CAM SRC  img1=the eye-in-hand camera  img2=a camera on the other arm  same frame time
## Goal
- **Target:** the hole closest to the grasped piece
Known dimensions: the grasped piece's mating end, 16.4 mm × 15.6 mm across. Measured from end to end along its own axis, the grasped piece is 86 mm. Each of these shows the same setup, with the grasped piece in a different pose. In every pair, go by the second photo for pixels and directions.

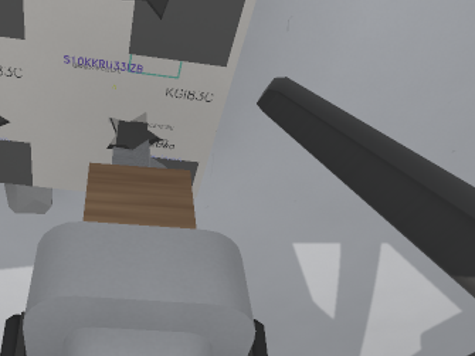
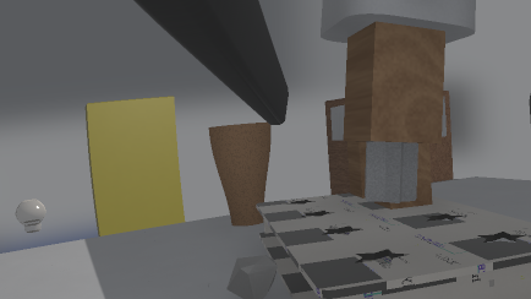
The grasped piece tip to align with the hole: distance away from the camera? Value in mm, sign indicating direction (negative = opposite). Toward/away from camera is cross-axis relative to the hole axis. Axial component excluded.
-0.3

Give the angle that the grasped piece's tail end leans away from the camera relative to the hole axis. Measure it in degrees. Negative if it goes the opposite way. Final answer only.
2

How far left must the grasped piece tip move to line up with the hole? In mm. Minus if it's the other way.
3.8

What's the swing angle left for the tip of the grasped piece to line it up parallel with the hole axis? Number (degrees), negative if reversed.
-5
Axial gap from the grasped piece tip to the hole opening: 17.2 mm

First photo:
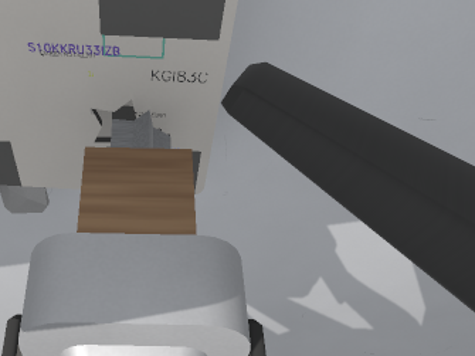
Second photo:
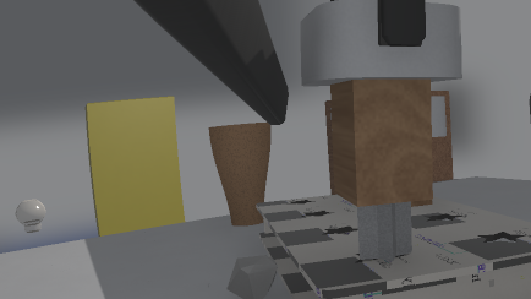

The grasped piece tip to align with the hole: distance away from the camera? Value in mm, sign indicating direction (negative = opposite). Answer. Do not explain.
4.8

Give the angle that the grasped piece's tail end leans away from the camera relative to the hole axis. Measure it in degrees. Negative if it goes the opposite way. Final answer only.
-2

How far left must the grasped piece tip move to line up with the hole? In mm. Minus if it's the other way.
1.3

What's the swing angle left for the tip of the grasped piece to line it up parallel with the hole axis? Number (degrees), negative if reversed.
-2
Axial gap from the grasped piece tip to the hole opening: 1.9 mm
